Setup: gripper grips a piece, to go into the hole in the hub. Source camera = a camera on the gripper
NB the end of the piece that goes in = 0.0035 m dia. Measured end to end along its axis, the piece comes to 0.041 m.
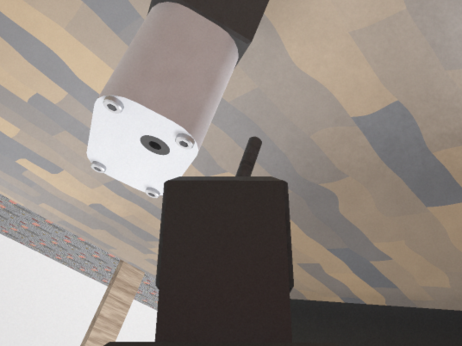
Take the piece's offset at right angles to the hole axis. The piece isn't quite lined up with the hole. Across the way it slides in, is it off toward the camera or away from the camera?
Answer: toward
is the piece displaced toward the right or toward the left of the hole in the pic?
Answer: toward the right
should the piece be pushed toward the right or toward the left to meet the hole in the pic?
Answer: toward the left
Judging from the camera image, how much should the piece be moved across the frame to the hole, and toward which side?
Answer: 25.2 mm toward the left
